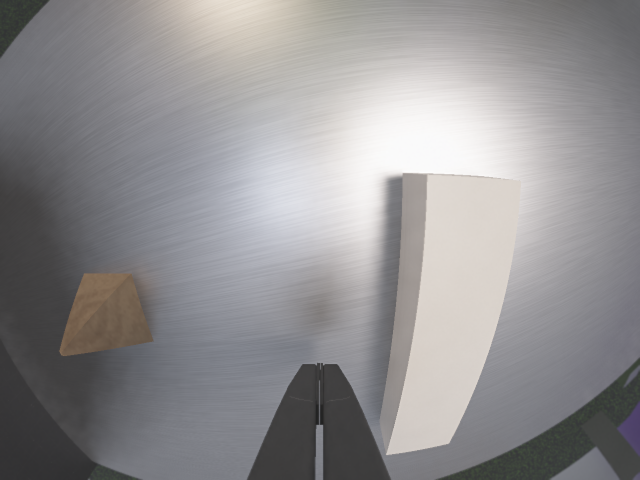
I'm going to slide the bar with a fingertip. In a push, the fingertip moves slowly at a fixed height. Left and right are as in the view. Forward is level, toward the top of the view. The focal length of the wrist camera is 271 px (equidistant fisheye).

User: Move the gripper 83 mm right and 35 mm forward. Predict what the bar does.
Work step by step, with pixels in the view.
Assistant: The push goes from (320, 373) to (493, 303).
In the view, it goes mostly right.
The center of mass is at (439, 342). Projected to the push's height, it's at (446, 352).
The push's line passes above the center of mass.
Pushing right, above the center of mass, turns it clockwise.
Answer: It slides, and turns clockwise by about 30° (seen from above).
